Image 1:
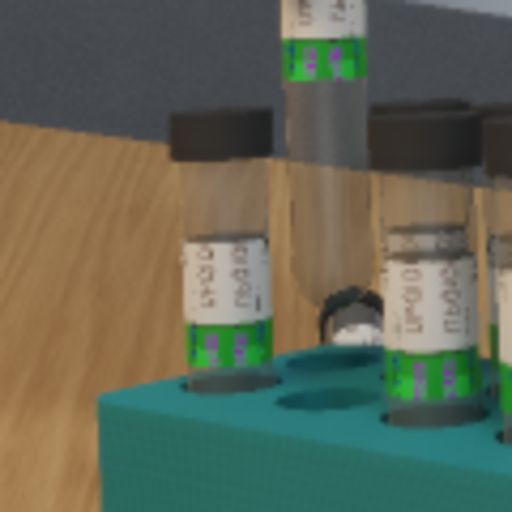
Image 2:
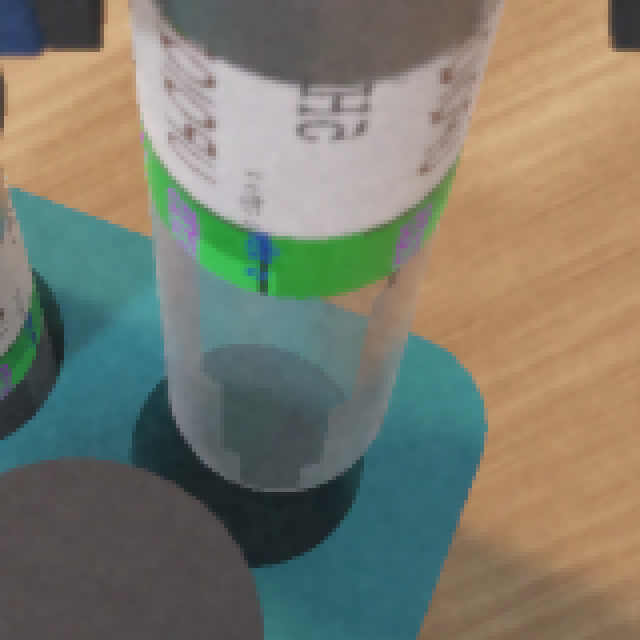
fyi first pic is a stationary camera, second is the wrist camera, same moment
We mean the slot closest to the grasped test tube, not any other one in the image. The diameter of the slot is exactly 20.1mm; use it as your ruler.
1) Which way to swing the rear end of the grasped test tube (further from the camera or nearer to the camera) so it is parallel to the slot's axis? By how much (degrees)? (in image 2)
0 degrees
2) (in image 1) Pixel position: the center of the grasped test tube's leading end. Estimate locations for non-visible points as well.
(334, 308)
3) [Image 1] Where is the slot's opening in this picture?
(333, 360)
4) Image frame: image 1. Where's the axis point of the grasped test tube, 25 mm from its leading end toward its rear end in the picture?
(329, 188)
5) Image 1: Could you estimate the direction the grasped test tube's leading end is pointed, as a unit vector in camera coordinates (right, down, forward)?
[0.04, 1.00, 0.03]
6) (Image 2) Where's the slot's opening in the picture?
(247, 453)
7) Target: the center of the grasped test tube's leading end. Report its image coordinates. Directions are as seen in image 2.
(276, 413)
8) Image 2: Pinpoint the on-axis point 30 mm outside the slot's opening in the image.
(252, 336)
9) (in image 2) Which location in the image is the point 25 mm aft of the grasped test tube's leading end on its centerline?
(286, 303)
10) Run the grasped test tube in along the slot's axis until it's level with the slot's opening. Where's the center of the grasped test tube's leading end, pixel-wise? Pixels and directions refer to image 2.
(273, 449)
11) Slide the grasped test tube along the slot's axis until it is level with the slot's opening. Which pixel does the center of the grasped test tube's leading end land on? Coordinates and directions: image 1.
(336, 358)
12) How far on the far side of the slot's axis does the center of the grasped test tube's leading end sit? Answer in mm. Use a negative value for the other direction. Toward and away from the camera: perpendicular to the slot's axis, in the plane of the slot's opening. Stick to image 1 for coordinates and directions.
2.1
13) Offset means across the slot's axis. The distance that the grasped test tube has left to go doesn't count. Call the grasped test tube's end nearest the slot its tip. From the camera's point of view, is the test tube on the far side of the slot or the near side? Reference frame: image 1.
The far side
